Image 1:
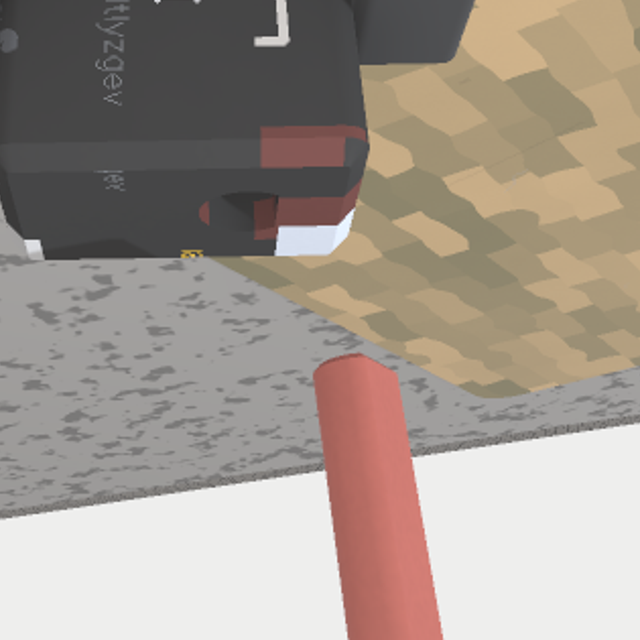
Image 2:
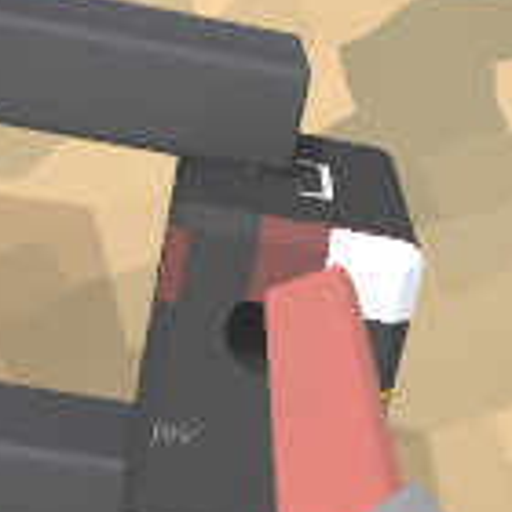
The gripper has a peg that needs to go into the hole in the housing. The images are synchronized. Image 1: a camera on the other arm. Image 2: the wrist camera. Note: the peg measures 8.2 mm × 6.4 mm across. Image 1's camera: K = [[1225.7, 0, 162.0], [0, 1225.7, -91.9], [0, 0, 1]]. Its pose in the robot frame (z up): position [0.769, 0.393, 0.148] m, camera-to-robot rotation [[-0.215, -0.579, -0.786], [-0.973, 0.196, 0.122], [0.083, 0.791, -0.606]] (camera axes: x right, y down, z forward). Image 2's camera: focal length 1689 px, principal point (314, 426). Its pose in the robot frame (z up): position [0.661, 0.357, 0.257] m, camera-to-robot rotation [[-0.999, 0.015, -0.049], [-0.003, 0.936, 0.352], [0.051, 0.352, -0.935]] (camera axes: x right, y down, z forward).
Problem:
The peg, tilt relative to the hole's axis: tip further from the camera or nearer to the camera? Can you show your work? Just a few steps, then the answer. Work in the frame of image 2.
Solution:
If it were straight, the peg would be seen about 20° from end-on
It's seen about 18° from end-on
Its back end leans 20 - 18 = 2° nearer to the camera, so its tip points further from the camera
So: further
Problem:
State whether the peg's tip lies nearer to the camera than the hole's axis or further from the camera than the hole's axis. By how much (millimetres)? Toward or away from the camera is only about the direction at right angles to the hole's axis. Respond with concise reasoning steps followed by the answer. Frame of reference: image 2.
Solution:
Image 2: tip at (311, 299), hole at (273, 333)
Image 1: tip at (357, 365), hole at (246, 212)
Let g be the gap along the axis, d the offset away from image 2's camera, and s the offset to the right in image 2
s ≈ 3.7 mm
In image 2 it looks -2.9 mm out along the axis: 0.37 g + 0.93 d - 0.03 s = -2.9
In image 1 it looks 13.8 mm out along the axis: 0.92 g + 0.08 d + 0.39 s = 13.8
Solving: g = 14.2 mm, d = -8.6 mm
So: 8.6 mm nearer
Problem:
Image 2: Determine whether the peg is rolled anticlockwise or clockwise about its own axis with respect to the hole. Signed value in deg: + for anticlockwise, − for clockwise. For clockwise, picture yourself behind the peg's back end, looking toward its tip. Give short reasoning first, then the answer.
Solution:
Across its tip, its midline runs from (273, 313) to (349, 285)
Matched to the hole, that would run from (271, 291) to (350, 306)
So it's rolled about 32° anticlockwise
So: 32
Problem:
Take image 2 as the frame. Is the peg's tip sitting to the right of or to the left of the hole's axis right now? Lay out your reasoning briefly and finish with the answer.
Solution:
Tip at (311, 299), hole at (273, 333)
Gap along the axis ≈ 14.2 mm
Pushed straight in, it lands at (305, 247)
Its miss has a component of 38.6 px to the right
Scale that way ≈ 10.43 px/mm
Offset = 38.6 / 10.43 = 3.7 mm
So: right
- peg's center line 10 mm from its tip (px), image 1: (375, 484)
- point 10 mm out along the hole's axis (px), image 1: (252, 315)
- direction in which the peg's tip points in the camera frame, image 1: [-0.06, -0.79, 0.61]
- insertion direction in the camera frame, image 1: [-0.01, -0.79, 0.61]
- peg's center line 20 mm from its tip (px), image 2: (322, 377)
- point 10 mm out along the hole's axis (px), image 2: (274, 373)
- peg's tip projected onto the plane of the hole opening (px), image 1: (341, 216)
